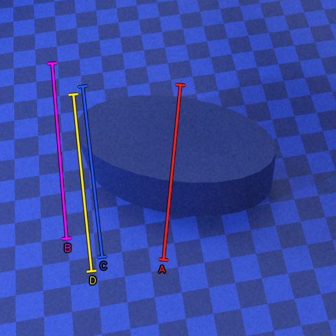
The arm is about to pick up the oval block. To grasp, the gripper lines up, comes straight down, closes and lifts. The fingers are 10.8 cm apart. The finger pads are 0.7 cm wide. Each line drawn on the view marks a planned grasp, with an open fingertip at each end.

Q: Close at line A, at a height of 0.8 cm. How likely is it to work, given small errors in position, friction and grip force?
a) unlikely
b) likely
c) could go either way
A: b
